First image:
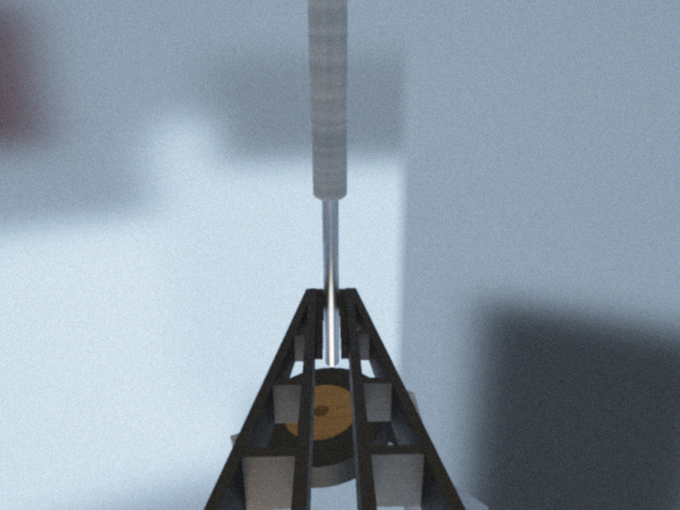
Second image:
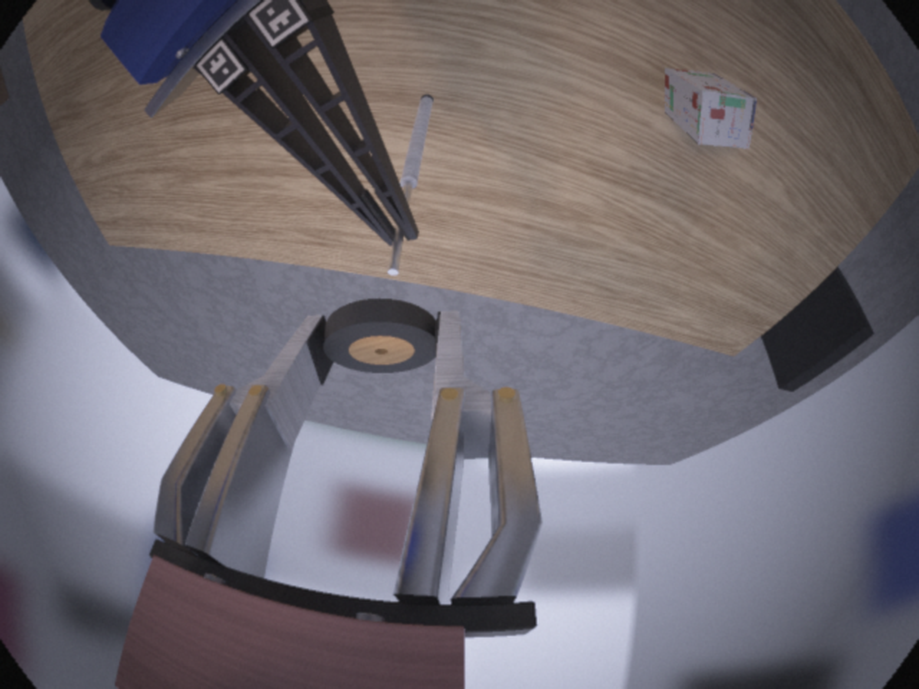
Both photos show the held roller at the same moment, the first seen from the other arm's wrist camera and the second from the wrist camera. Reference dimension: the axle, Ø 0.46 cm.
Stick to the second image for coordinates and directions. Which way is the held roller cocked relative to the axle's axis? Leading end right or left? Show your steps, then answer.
Leading end at (381, 329)
10 mm back along its center line: (381, 350)
If it were straight, that would be at (378, 351)
The difference has a component of 2.5 px right
At about 2.46 px/mm, that's 2.5 / 2.46 = 1.0 mm
Its rear end leans asin(1.0 / 10) = 6° that way, so its leading end points left
=> left

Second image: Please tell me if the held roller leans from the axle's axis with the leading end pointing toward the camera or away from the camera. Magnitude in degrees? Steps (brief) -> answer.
If it were straight, the held roller would be seen about 67° from end-on
It's seen about 61° from end-on
Its rear end leans 67 - 61 = 6° toward the camera, so its leading end points away from the camera
=> 6 degrees away

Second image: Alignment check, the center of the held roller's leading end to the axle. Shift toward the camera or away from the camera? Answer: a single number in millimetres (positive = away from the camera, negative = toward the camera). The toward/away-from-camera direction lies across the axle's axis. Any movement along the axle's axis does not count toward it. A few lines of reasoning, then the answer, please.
The second image: leading end at (381, 329), axle at (393, 272)
The first image: leading end at (320, 410), axle at (332, 361)
Let g be the gap along the axis, d the offset away from the second image's camera, and s the offset to the right in the second image
s ≈ -1.3 mm
In the second image it looks 23.8 mm out along the axis: 0.84 g + 0.55 d = 23.8
In the first image it looks 16.8 mm out along the axis: 0.76 g - 0.53 d - 0.39 s = 16.8
Solving: g = 25.0 mm, d = 5.1 mm
=> -5.1
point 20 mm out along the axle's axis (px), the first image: (332, 407)
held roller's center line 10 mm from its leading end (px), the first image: (325, 431)
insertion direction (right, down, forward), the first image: [0.00, -0.87, -0.50]
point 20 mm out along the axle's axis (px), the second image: (387, 313)
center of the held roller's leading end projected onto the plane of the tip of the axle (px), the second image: (389, 278)
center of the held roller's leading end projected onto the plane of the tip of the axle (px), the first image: (319, 354)

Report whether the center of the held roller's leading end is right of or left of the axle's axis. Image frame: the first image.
left

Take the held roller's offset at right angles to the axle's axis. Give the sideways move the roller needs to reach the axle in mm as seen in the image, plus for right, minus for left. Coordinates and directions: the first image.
+4.1 mm
